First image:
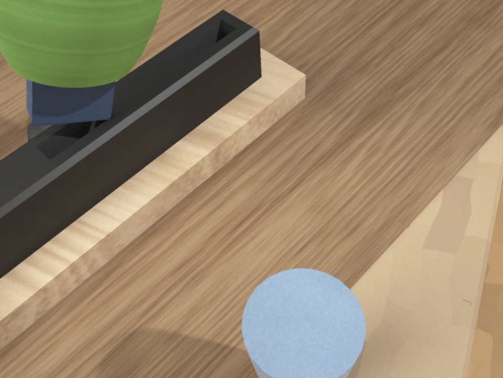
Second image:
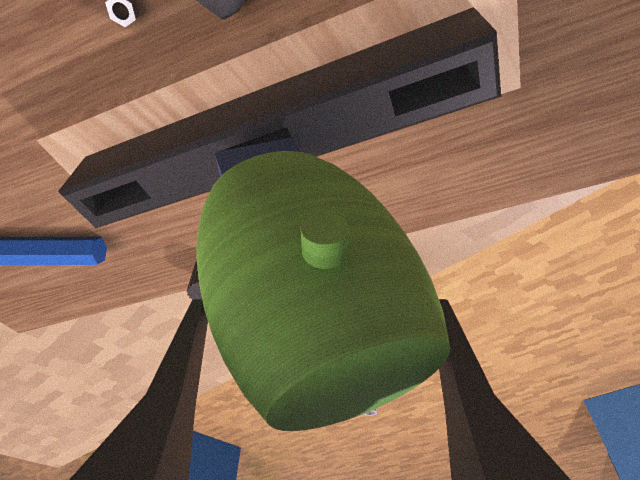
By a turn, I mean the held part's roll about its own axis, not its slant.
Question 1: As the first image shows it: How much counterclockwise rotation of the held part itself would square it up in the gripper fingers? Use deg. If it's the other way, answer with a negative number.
-0.8
